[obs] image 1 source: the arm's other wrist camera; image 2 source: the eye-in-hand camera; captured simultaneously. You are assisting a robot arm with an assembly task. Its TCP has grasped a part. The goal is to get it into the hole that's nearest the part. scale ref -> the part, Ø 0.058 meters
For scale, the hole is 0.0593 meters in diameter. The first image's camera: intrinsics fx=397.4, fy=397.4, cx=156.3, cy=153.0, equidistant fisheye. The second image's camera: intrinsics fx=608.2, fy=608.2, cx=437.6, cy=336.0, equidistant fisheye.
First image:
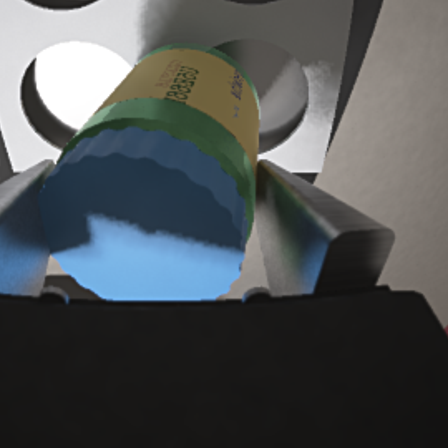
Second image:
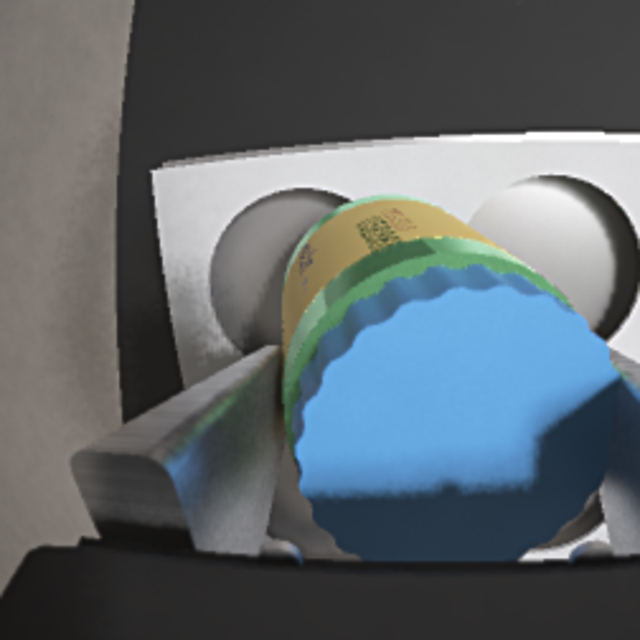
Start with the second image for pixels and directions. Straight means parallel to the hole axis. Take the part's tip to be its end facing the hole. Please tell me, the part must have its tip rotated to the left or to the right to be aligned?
To the right.
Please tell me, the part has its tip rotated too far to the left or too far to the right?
Too far to the left.
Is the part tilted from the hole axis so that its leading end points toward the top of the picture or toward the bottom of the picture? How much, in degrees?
up, 4°
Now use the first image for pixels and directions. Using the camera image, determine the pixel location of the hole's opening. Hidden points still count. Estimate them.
(245,102)
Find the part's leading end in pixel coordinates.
(190,108)
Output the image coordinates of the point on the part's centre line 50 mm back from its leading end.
(162,175)
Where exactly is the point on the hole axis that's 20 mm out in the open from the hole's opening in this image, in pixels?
(251,126)
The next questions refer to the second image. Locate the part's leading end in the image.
(386,296)
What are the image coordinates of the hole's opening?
(304,289)
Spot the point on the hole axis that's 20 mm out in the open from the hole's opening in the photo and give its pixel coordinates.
(292,307)
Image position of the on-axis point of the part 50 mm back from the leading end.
(426,370)
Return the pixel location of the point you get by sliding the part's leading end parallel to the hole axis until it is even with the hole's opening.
(386,289)
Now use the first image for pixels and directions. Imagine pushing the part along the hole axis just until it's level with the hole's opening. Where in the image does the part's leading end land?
(189,98)
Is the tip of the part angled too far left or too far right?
Too far right
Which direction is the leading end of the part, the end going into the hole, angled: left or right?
right
